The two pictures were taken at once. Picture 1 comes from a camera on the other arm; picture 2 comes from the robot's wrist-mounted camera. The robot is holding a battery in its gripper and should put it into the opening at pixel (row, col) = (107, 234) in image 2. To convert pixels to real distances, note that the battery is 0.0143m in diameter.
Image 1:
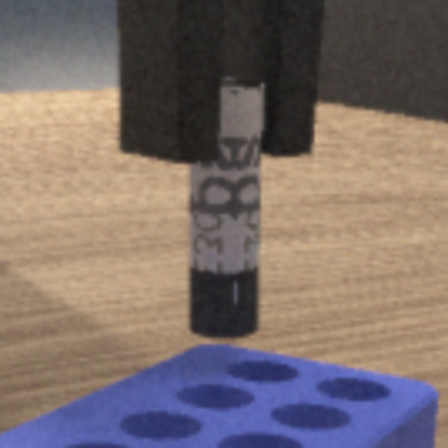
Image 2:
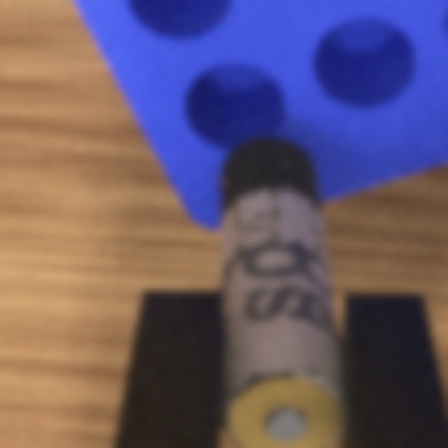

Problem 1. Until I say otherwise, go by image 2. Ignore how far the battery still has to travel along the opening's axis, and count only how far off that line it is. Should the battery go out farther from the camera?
No
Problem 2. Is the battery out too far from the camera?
Yes
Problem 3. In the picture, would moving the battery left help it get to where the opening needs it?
Yes
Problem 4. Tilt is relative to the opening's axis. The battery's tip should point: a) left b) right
b
